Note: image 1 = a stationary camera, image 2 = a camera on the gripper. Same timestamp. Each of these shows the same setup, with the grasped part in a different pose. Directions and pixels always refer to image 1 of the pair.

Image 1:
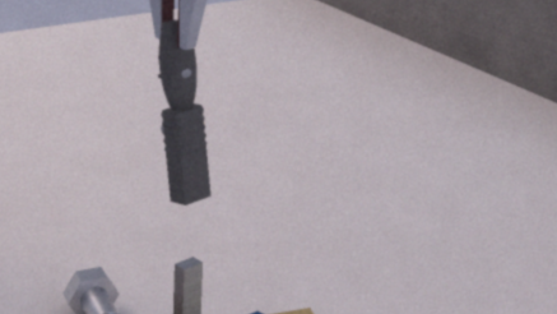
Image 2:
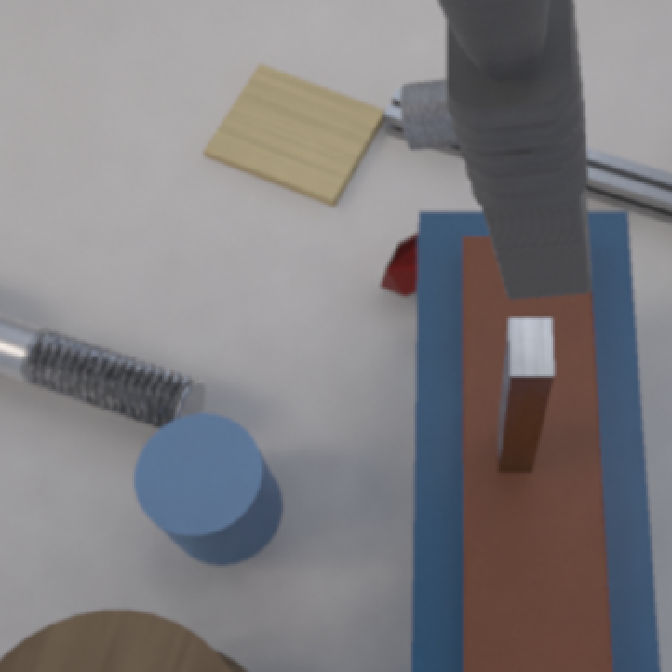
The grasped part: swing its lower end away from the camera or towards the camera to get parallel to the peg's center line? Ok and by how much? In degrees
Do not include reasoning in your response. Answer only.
7 degrees away
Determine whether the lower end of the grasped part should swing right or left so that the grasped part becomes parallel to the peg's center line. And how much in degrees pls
7 degrees left
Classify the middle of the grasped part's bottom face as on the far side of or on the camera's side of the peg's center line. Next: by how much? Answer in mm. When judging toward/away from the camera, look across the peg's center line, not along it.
0 mm
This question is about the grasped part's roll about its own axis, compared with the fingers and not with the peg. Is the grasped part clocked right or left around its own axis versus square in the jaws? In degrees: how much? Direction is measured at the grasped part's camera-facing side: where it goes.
0 degrees

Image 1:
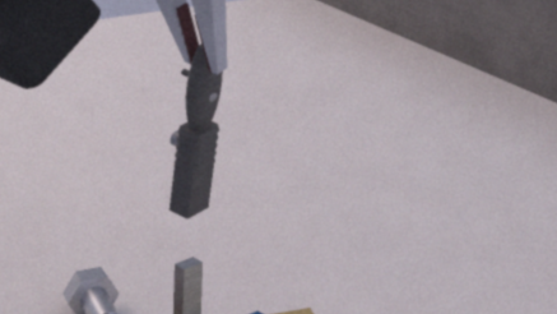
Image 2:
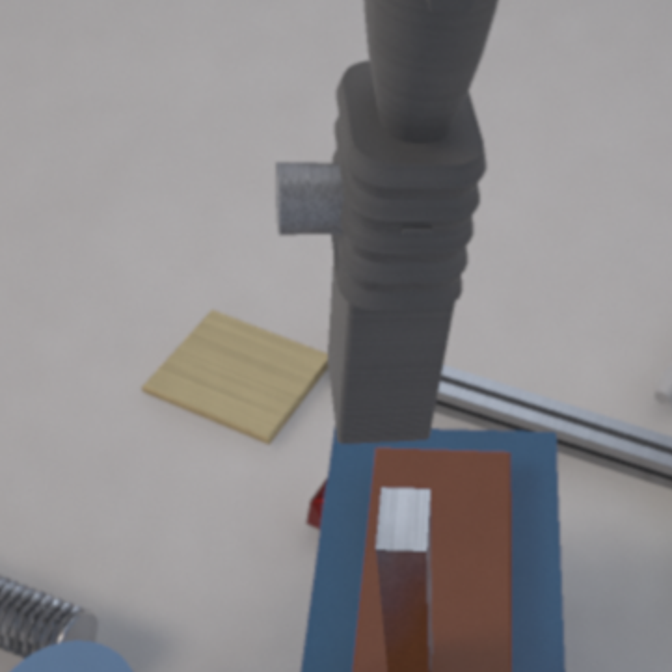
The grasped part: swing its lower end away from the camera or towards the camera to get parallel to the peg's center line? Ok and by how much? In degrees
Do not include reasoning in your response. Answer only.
6 degrees towards
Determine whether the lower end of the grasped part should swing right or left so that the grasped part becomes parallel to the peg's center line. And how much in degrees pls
4 degrees right
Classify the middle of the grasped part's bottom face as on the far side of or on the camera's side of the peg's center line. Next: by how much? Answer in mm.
3 mm to the far side
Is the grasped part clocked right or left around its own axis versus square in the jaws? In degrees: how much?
9 degrees right

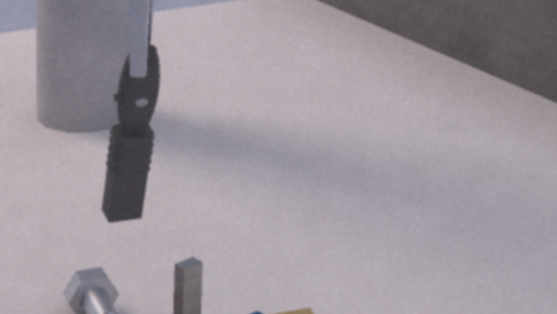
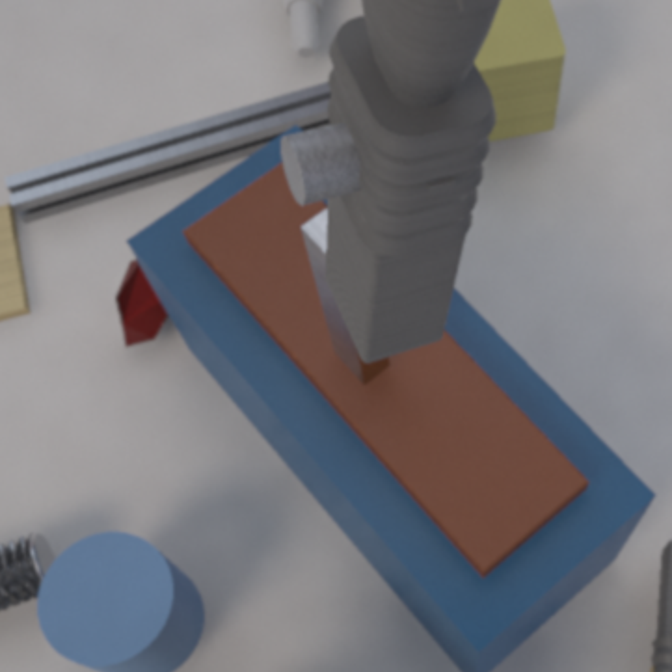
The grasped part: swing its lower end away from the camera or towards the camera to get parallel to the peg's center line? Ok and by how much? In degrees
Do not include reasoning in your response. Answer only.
8 degrees towards
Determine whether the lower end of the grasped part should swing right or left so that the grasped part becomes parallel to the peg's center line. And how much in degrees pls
6 degrees right
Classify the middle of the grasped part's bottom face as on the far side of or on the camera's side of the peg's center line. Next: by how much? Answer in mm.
8 mm to the camera's side
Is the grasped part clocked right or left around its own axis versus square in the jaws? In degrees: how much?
24 degrees right

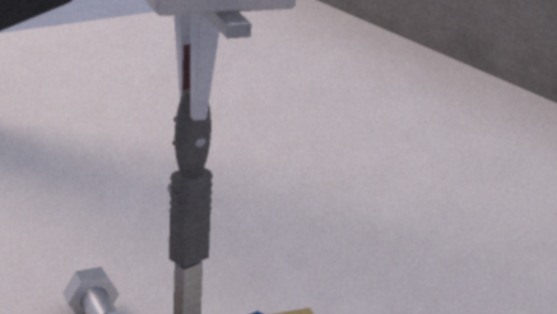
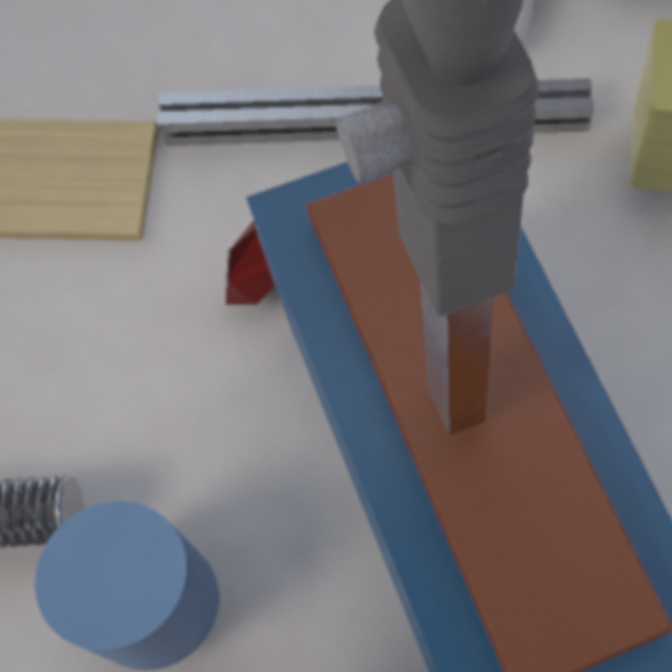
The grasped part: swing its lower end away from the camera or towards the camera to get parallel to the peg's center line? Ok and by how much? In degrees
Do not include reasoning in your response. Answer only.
0 degrees
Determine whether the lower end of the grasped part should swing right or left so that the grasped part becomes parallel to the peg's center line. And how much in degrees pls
0 degrees
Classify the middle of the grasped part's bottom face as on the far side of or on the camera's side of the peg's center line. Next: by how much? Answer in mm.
0 mm
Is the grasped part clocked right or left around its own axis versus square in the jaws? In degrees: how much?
23 degrees right

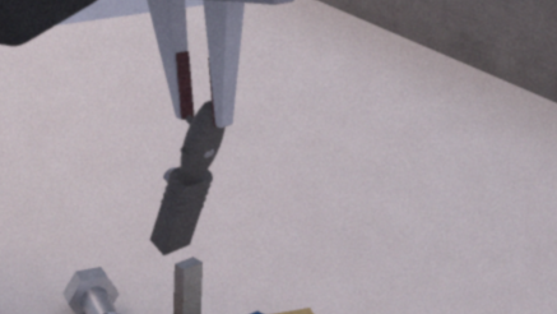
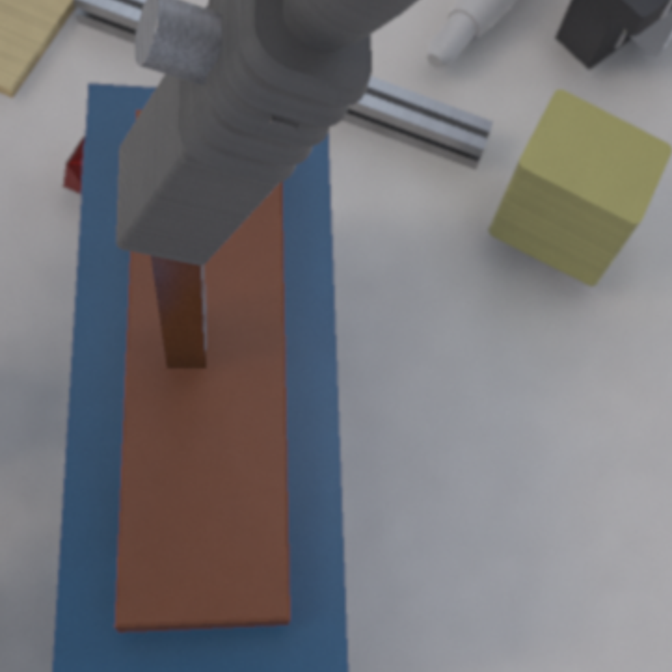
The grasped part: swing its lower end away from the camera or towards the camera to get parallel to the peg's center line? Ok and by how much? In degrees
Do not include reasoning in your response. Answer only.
19 degrees towards
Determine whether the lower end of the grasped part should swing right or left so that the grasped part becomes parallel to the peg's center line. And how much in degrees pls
12 degrees right
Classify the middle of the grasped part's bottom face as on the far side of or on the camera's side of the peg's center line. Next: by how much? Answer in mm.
6 mm to the camera's side
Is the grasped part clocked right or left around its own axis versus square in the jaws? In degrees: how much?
5 degrees right

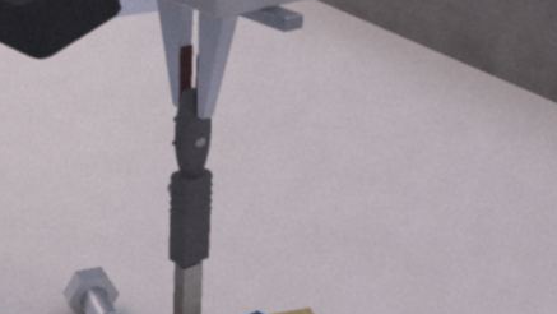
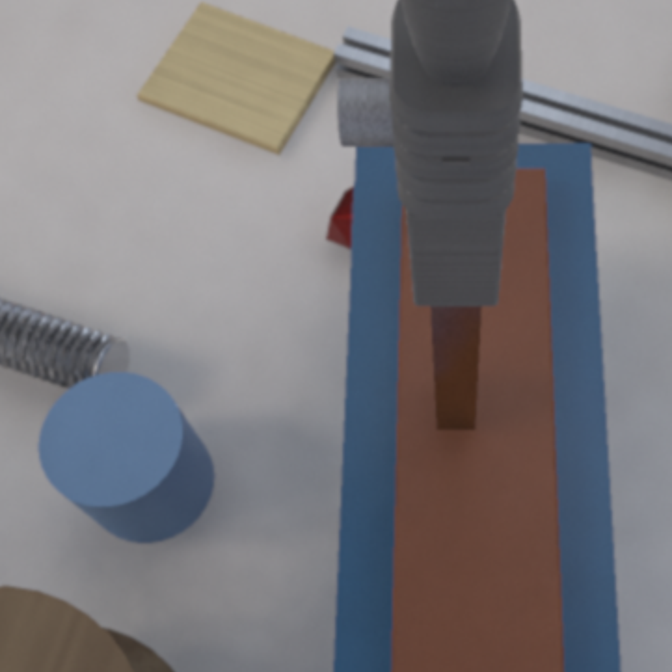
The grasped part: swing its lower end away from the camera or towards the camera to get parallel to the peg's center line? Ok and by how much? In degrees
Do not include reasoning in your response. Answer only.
0 degrees
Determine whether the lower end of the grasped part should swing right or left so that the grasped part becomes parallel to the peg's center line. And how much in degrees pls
0 degrees
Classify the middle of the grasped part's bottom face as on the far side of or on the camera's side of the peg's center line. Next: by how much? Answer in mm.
0 mm
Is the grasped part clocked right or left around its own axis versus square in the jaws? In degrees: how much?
0 degrees
